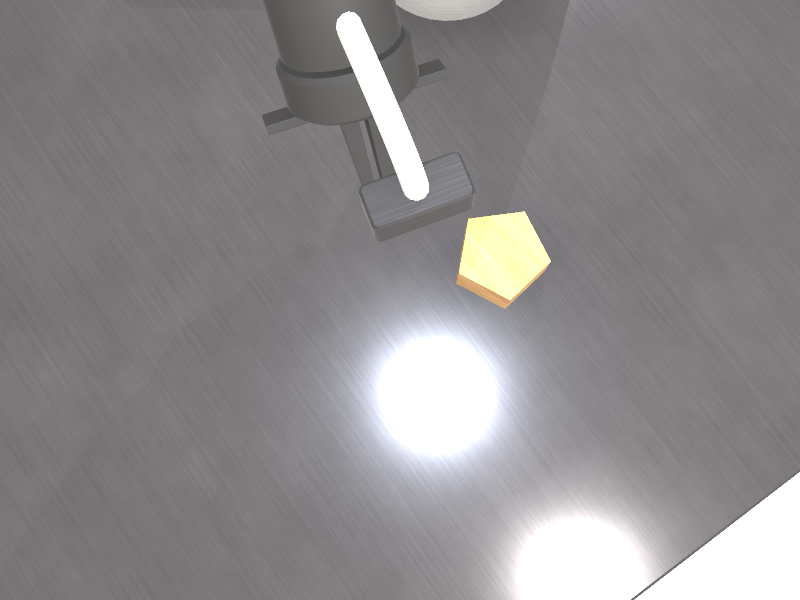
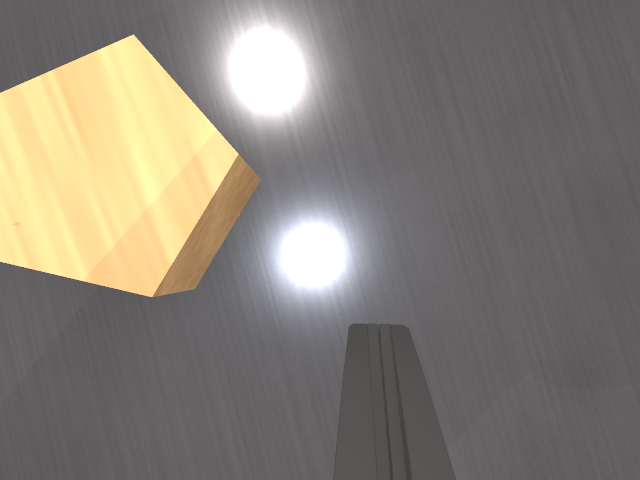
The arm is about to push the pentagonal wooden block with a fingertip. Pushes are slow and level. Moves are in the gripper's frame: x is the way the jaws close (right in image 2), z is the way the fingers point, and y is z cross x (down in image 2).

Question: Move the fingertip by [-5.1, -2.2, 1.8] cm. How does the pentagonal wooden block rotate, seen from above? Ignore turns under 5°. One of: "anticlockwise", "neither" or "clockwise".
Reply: neither

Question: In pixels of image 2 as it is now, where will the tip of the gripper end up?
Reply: [159, 199]

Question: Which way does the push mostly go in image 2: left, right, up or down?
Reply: left

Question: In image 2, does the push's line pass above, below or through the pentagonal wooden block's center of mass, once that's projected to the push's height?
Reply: Through it

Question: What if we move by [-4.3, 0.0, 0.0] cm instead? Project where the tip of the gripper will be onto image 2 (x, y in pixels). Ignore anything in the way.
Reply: [190, 325]

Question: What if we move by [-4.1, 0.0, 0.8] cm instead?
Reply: [205, 302]

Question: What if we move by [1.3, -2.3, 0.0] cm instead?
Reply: [451, 249]

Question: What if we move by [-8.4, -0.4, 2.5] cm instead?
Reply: [63, 241]
